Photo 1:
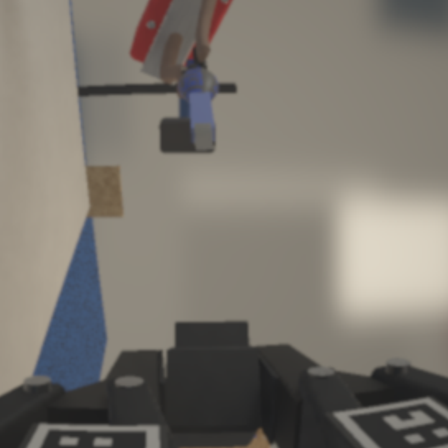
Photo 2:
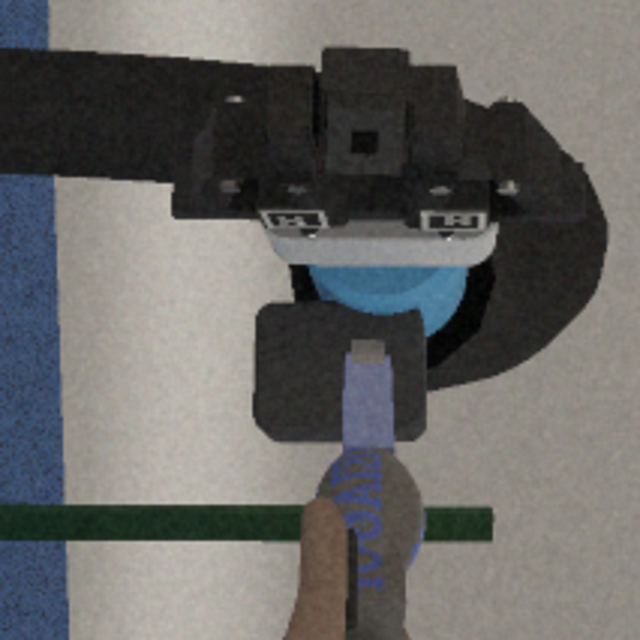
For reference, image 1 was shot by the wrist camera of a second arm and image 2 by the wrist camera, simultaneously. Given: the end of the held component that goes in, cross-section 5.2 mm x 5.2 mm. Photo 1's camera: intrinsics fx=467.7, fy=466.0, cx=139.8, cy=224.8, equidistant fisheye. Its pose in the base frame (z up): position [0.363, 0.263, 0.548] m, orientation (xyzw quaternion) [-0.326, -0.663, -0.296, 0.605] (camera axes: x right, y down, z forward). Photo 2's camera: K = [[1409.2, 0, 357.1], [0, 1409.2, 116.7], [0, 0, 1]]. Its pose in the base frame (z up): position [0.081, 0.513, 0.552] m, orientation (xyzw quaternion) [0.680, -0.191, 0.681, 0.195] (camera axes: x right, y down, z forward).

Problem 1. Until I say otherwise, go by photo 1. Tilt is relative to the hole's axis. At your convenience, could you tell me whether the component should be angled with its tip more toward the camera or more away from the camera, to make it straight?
Away
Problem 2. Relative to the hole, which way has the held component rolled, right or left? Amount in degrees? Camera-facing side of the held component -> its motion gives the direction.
Can't tell exactly from this view: probably between 23 degrees left and 10 degrees right. I'd look again from closer, or from another side.
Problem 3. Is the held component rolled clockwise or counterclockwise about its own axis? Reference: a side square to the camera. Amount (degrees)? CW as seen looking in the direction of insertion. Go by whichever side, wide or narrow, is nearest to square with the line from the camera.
Hard to tell from this view: probably between 30 degrees clockwise and 11 degrees counterclockwise. A closer look or another angle would help.
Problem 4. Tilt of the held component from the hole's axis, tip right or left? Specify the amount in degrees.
Right, 1 degree
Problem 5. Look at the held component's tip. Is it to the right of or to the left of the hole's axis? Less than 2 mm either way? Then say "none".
none
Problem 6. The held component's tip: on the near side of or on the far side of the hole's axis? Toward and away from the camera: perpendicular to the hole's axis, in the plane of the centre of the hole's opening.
Near side
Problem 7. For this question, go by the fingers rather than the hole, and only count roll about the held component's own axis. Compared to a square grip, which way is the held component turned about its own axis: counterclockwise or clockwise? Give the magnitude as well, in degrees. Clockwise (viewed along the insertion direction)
Can't tell exactly from this view: somewhere between 53 degrees clockwise and 21 degrees clockwise. A closer look or another angle would help.
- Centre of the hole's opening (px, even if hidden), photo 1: (210, 336)
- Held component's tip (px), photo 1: (204, 142)
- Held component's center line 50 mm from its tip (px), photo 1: (197, 79)
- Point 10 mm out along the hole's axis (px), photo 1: (210, 297)
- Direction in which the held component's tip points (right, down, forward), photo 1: [-0.07, 0.65, -0.76]
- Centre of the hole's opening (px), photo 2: (364, 142)
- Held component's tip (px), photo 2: (366, 353)
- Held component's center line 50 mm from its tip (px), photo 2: (369, 542)
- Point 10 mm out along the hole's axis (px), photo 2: (365, 170)
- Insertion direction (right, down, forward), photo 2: [0.00, -0.52, 0.85]
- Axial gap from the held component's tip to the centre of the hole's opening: 61.8 mm
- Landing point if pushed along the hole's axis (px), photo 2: (364, 148)
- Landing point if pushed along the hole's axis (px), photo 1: (210, 333)
